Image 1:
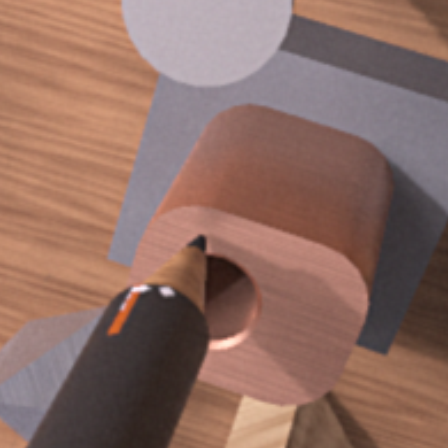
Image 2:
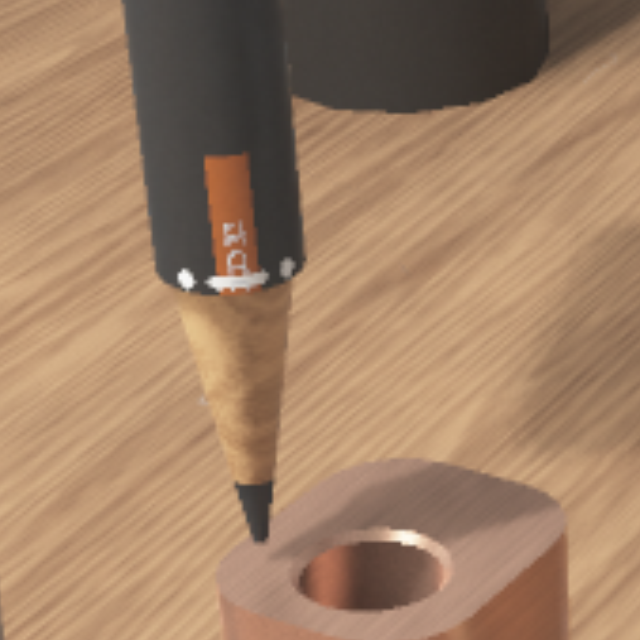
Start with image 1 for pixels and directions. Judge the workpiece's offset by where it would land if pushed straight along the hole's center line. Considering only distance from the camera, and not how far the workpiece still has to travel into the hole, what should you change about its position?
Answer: Move it farther from the camera
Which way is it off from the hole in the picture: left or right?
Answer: Left
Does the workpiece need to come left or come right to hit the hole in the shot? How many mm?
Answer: Right, 5.7 mm
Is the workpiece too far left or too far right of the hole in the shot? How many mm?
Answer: Left, 5.7 mm
